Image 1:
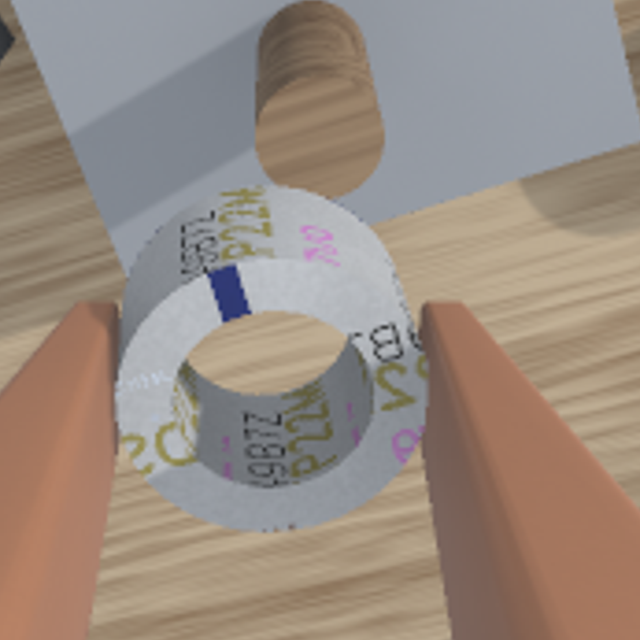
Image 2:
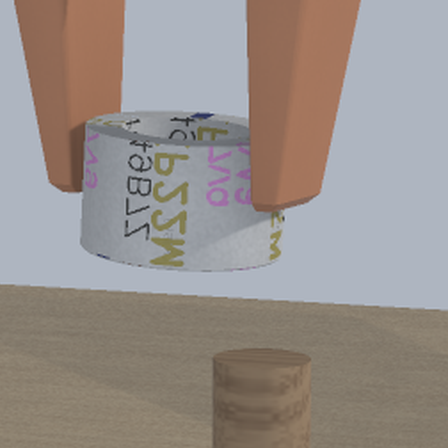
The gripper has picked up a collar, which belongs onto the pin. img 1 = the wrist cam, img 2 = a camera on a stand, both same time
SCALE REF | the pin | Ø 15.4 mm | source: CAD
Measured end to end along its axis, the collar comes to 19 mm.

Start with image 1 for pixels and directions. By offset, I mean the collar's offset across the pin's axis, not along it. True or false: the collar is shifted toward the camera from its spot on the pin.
False

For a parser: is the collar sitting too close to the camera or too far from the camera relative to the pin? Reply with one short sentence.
It is too far from the camera.

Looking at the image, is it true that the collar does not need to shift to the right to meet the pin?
No

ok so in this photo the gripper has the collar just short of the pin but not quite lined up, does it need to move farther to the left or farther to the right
farther to the right

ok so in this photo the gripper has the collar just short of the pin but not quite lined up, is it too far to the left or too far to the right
too far to the left

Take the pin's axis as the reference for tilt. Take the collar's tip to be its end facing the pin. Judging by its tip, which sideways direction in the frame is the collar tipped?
Left
